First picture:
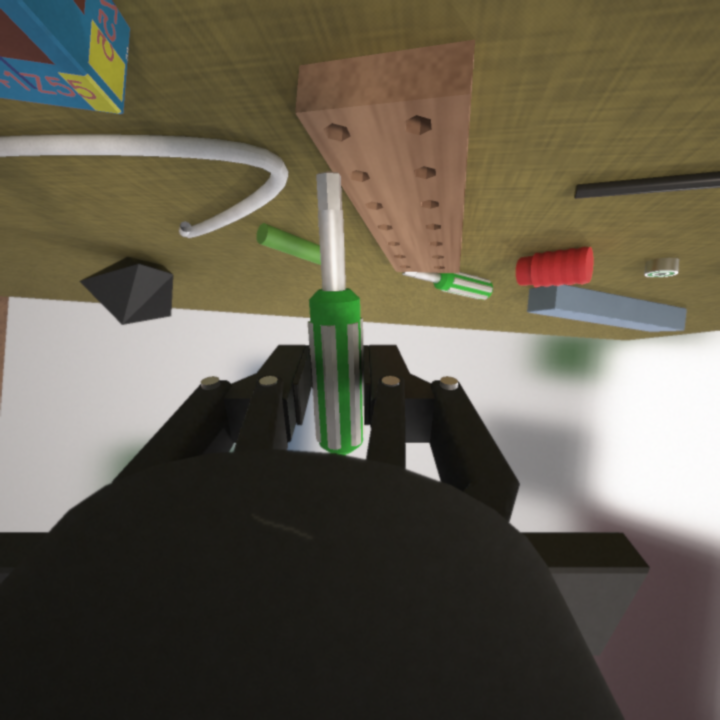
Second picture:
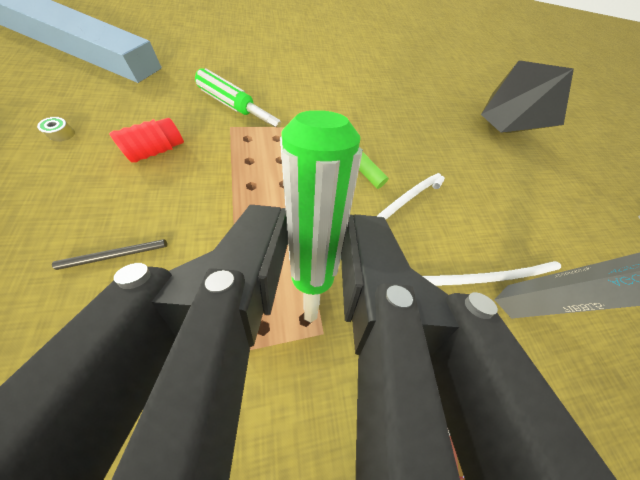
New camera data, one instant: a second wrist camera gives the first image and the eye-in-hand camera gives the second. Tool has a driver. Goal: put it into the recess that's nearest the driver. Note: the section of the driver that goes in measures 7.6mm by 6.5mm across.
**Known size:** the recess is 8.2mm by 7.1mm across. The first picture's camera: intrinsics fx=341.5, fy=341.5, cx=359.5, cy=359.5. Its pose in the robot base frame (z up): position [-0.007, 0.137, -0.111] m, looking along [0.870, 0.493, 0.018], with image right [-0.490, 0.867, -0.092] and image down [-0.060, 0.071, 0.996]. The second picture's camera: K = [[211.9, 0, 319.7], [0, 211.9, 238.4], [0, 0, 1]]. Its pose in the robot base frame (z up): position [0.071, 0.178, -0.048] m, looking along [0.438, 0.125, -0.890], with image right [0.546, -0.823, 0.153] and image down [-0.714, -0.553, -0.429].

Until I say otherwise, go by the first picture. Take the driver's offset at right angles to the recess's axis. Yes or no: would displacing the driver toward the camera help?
Yes
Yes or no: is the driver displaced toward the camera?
No
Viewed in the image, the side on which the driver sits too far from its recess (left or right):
Left
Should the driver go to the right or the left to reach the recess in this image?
The right
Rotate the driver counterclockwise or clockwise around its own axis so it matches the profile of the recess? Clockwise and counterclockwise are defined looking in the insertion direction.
counterclockwise
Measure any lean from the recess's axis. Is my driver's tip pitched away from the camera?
No.
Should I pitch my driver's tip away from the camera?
Yes.
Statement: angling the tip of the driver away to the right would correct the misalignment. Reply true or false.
true
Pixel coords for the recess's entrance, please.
[337, 132]
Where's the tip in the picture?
[328, 173]
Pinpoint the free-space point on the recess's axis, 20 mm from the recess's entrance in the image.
[330, 202]
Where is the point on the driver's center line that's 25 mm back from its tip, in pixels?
[332, 262]
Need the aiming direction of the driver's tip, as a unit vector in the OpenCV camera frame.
[-0.02, -0.95, -0.32]
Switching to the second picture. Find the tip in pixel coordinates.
[310, 315]
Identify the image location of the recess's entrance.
[305, 319]
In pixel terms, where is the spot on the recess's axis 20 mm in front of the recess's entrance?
[309, 315]
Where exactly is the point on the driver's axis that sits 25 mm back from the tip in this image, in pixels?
[312, 290]
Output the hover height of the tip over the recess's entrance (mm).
11.3 mm
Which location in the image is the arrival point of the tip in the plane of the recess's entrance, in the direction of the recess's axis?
[308, 317]
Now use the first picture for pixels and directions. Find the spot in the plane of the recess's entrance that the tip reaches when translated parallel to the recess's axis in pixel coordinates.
[332, 134]
